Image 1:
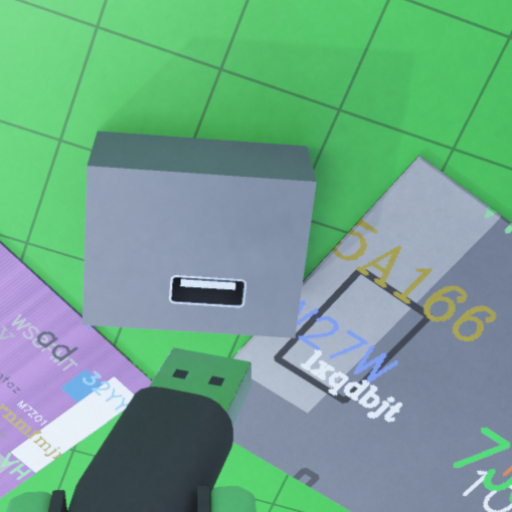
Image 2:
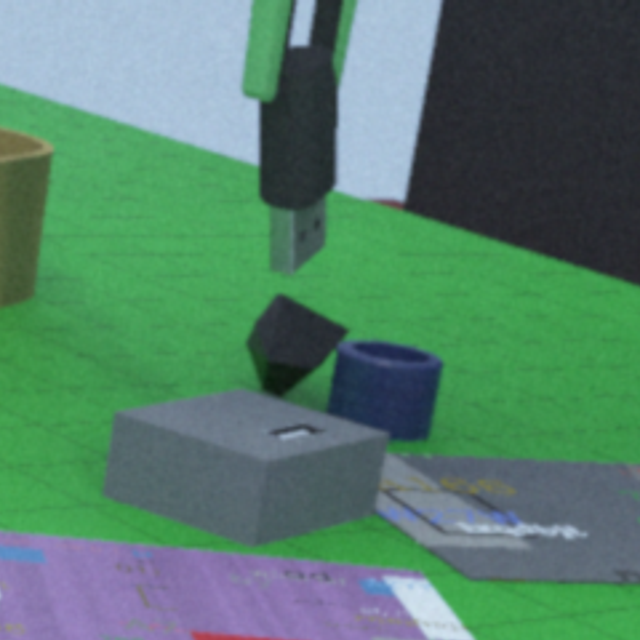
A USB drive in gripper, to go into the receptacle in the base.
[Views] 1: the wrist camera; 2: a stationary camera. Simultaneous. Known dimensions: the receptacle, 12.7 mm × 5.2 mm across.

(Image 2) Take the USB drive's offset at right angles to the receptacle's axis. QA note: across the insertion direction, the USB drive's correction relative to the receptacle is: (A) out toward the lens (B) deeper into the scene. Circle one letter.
A
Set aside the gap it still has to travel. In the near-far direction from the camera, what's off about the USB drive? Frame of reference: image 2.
It's too far from the camera.
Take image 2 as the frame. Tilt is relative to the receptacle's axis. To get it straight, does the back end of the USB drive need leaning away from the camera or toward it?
Away from the camera
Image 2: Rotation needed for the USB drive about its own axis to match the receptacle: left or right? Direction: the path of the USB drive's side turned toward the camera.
left
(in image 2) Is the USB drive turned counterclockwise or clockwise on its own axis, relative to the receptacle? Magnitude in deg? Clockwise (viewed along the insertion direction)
counterclockwise, 6 degrees
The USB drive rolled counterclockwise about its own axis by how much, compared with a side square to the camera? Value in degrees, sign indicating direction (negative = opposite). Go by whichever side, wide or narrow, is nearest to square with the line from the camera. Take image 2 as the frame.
-28
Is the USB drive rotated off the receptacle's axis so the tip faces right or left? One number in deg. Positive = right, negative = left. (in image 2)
8
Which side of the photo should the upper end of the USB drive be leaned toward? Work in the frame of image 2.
The right.
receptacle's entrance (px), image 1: [207, 291]
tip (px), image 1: [212, 366]
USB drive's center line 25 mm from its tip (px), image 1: [144, 490]
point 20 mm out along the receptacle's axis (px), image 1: [207, 362]
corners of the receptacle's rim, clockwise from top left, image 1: [172, 276], [244, 281], [242, 305], [170, 301]
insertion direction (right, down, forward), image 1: [-0.02, -0.38, 0.92]
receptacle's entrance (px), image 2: [296, 431]
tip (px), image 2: [297, 258]
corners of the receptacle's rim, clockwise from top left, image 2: [263, 432], [303, 423], [328, 431], [288, 440]
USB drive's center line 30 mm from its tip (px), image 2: [298, 88]
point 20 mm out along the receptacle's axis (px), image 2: [316, 316]
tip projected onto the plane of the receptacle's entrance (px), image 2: [269, 423]
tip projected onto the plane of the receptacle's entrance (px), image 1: [211, 263]
